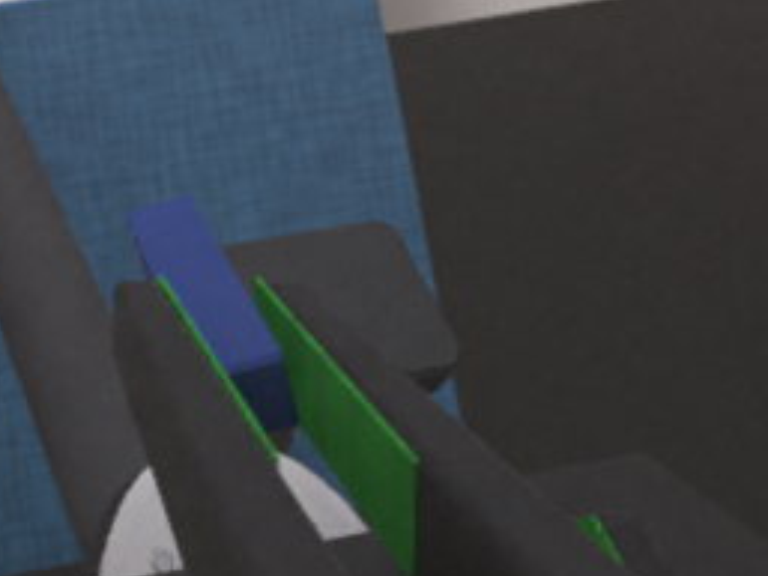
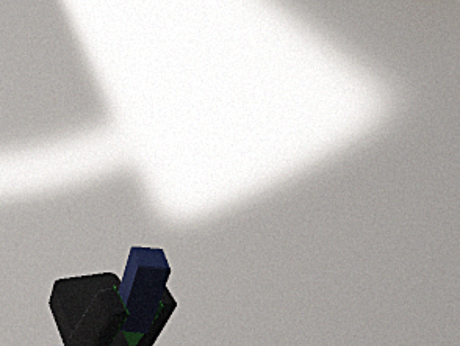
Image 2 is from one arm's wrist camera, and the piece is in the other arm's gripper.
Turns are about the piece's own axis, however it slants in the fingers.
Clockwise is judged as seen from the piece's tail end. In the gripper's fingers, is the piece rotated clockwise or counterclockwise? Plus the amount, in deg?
counterclockwise, 20 degrees
